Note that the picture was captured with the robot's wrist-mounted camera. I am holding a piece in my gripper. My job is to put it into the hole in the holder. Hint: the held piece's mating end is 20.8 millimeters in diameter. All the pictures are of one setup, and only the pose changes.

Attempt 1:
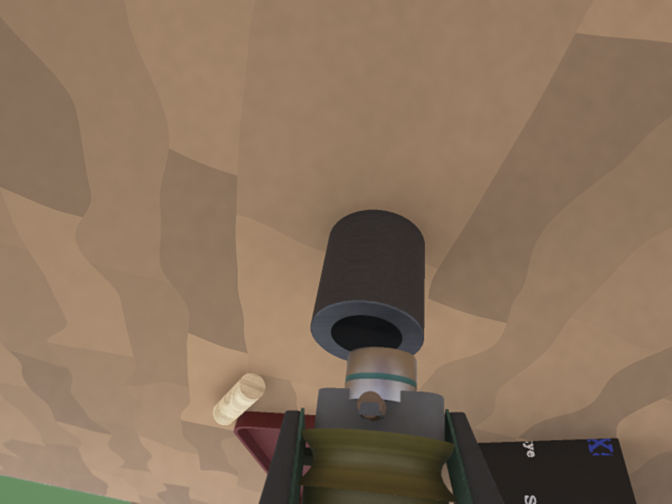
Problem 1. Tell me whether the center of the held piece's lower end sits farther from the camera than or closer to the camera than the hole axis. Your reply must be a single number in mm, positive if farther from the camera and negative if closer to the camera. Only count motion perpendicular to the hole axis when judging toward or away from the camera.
-2.1
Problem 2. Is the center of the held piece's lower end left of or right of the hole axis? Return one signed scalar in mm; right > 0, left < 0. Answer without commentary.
5.4
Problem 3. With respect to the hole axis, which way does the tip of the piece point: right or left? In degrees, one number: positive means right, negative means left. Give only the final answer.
-2
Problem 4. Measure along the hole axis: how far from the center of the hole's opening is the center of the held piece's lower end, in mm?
7.9 mm

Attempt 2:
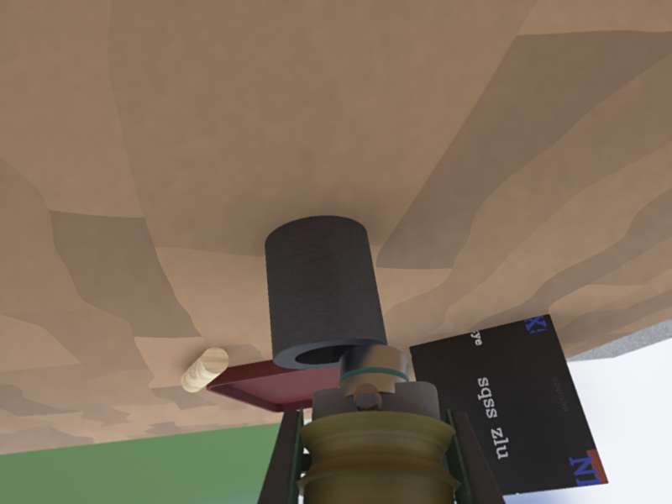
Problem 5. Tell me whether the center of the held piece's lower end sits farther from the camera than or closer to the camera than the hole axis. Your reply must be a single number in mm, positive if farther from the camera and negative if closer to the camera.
-1.0
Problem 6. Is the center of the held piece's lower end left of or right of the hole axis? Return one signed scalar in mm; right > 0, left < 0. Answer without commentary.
12.7
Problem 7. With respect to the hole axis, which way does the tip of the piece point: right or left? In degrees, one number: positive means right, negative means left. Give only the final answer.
8
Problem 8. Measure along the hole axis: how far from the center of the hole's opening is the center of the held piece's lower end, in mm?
3.4 mm

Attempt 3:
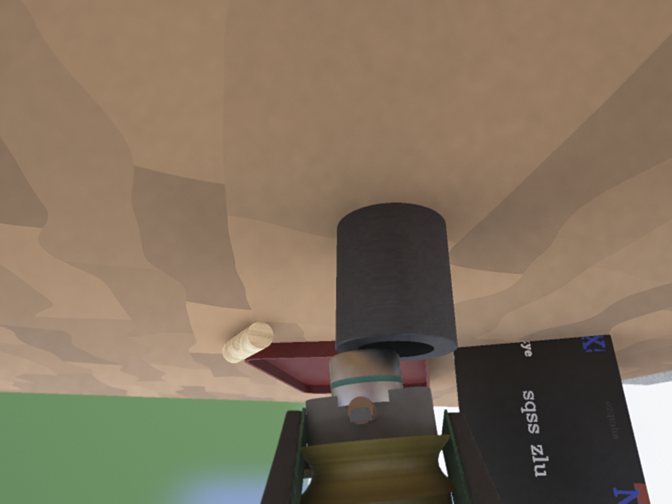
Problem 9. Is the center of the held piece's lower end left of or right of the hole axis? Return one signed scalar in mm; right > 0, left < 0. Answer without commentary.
-9.5
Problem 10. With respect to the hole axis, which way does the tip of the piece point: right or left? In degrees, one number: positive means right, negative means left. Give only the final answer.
-5
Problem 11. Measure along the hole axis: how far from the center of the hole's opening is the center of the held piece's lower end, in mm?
2.0 mm

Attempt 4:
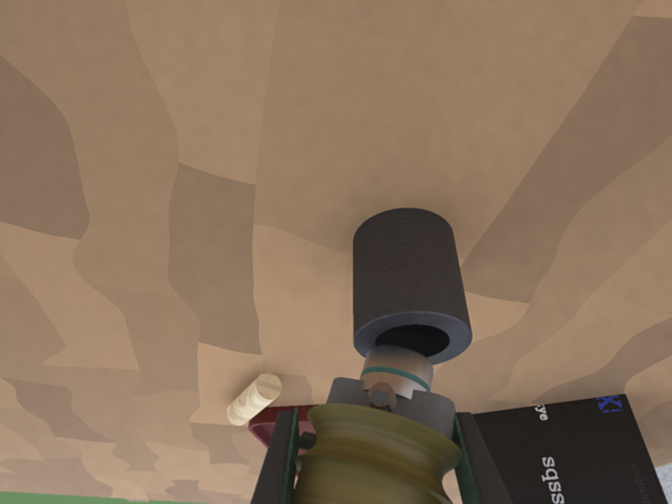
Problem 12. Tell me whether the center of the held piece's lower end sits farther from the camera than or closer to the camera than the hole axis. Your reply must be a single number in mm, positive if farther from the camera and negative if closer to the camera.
2.6
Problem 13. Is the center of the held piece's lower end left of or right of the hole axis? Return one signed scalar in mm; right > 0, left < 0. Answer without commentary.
-4.1
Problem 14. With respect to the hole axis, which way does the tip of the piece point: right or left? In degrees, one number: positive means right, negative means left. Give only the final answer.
15
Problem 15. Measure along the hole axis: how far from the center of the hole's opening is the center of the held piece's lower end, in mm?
4.6 mm

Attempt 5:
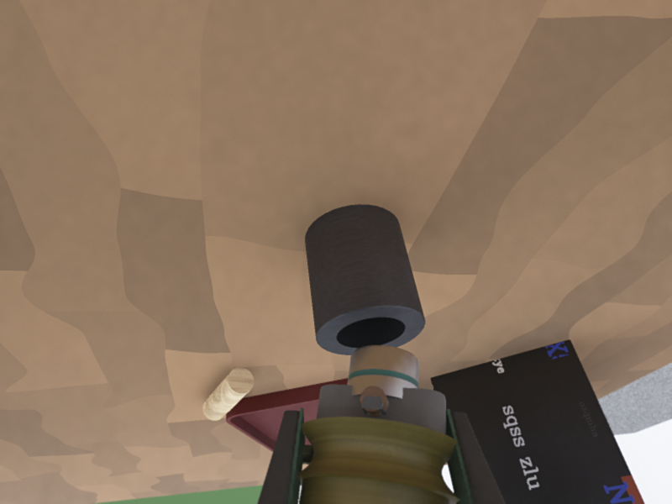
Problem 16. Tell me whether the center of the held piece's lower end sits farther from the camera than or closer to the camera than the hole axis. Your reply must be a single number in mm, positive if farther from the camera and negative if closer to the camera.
-4.7
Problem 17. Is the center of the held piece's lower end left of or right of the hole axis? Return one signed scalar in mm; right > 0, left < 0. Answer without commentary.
2.8
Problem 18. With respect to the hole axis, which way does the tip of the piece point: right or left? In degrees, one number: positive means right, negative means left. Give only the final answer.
15
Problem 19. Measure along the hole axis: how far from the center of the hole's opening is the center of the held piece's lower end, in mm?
10.9 mm

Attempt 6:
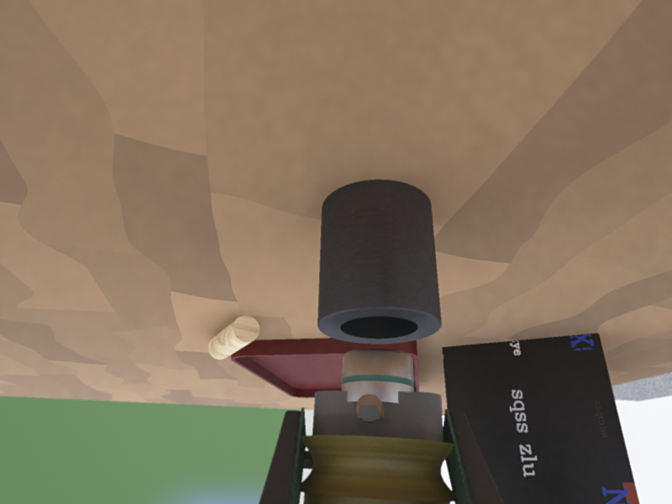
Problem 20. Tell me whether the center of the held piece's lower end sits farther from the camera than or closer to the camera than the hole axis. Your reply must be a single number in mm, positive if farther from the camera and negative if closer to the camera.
6.0
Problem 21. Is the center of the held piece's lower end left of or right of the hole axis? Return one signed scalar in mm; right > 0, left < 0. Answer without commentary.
-0.5
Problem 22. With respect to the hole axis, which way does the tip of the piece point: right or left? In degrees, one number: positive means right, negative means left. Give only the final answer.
2
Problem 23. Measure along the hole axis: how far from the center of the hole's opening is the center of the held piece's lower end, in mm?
6.9 mm

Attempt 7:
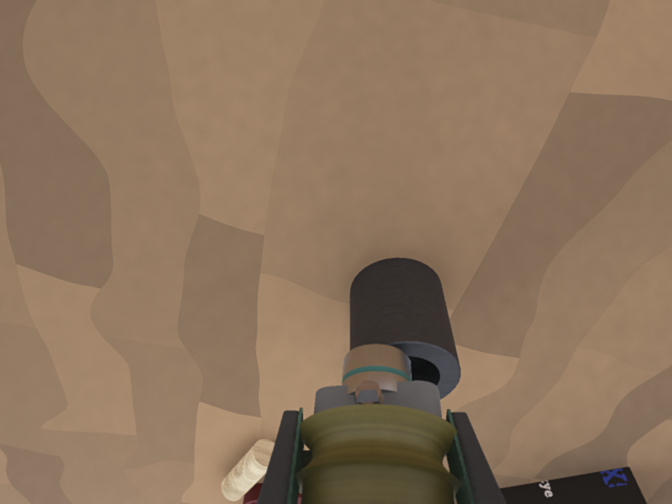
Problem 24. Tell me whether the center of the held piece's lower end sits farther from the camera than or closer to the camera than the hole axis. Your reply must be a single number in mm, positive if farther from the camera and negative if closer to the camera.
-12.1
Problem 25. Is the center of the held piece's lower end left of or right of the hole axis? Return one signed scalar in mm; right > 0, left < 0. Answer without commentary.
-8.5
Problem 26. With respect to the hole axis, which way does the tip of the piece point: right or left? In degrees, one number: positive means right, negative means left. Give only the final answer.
3
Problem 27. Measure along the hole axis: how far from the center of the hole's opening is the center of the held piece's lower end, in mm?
1.7 mm

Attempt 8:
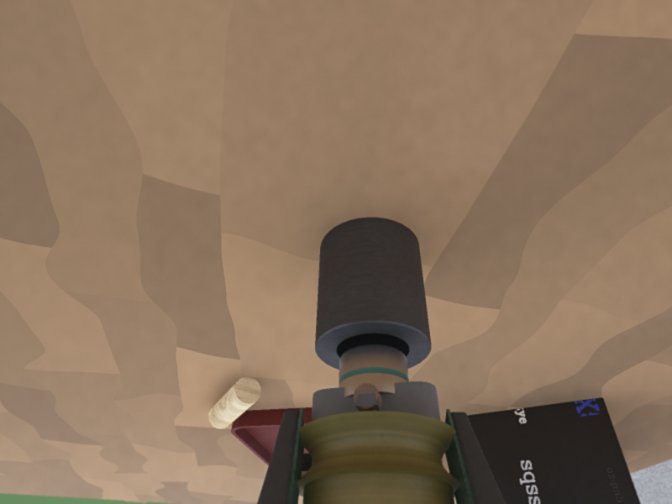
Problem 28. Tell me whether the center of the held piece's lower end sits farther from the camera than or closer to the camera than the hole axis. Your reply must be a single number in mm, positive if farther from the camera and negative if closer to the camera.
0.0
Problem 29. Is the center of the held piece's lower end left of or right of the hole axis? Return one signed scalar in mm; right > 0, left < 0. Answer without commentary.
0.0
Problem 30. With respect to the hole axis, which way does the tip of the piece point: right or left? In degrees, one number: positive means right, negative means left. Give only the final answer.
0
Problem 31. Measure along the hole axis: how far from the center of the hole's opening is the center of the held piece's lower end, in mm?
2.8 mm
